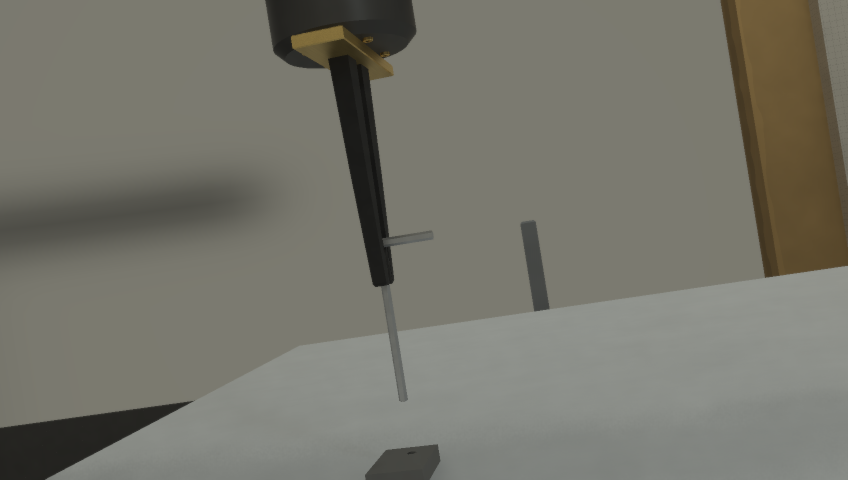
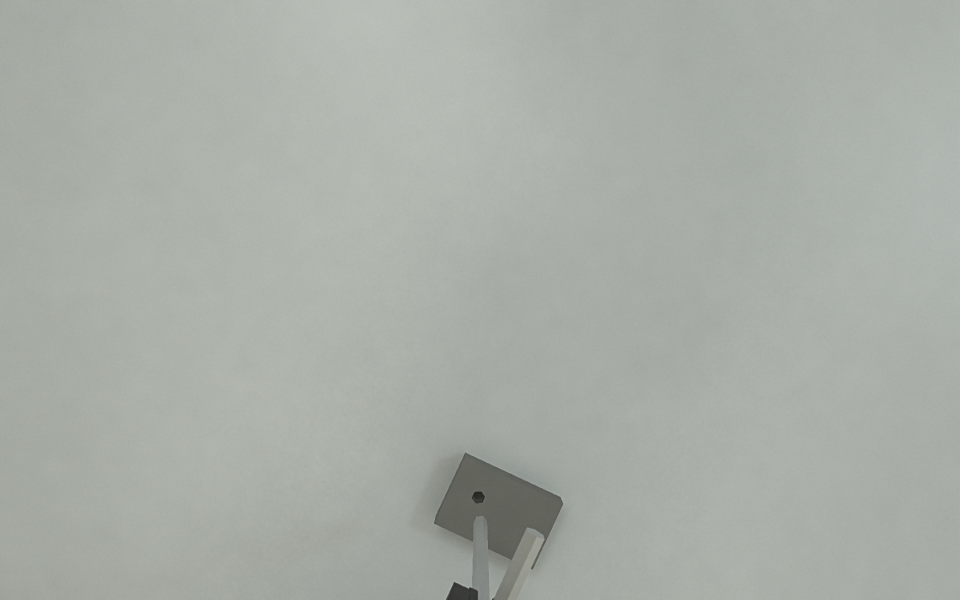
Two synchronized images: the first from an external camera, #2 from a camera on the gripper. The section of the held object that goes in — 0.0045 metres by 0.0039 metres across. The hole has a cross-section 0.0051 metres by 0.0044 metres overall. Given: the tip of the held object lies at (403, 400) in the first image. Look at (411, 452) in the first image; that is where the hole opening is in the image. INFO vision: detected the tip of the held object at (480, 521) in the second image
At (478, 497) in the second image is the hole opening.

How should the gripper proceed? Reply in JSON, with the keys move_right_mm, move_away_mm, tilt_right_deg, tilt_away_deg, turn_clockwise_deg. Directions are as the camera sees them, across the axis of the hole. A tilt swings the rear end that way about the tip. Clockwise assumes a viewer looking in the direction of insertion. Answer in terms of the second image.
{"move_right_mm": -0.8, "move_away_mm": -0.1, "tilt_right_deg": 0, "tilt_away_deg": 0, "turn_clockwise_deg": 0}
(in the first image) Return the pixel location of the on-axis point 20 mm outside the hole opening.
(405, 412)
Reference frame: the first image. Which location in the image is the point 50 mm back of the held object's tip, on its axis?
(387, 300)
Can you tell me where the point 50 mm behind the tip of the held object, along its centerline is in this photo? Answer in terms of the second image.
(480, 589)
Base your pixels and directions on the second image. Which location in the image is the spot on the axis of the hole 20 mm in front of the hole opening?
(478, 515)
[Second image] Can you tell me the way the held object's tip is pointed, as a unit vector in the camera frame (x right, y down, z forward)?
[0.00, 0.00, 1.00]
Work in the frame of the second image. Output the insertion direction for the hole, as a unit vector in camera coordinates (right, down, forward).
[0.00, 0.00, 1.00]
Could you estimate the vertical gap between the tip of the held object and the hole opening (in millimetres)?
26.0 mm
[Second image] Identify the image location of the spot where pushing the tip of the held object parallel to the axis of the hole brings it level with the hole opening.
(480, 497)
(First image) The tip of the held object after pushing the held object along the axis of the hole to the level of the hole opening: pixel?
(412, 453)
